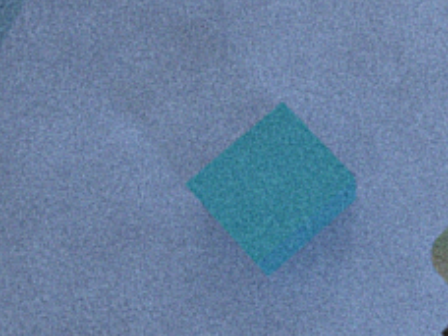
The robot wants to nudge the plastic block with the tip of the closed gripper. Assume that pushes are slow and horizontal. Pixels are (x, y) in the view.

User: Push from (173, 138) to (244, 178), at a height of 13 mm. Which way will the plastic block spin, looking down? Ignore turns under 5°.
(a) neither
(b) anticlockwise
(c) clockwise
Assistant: a
